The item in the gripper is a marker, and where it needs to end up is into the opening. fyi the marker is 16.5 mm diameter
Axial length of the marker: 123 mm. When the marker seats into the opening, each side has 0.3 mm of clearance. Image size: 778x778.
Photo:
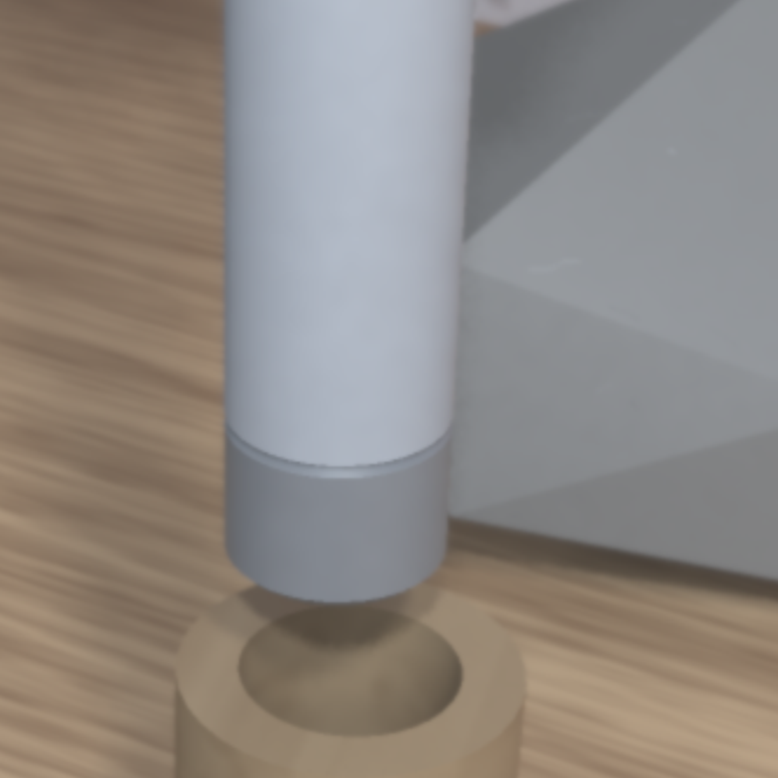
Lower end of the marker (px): [334, 553]
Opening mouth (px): [350, 668]
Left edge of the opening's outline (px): [238, 663]
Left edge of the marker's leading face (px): [237, 550]
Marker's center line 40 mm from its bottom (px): [348, 44]
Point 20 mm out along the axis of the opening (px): [361, 445]
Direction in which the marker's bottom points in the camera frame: [0.03, 0.83, 0.55]
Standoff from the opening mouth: 10 mm
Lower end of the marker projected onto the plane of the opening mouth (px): [329, 660]
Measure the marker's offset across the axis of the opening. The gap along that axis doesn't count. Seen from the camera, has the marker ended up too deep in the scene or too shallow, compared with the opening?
Too deep
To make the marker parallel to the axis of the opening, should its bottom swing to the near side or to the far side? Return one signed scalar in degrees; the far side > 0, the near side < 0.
+1
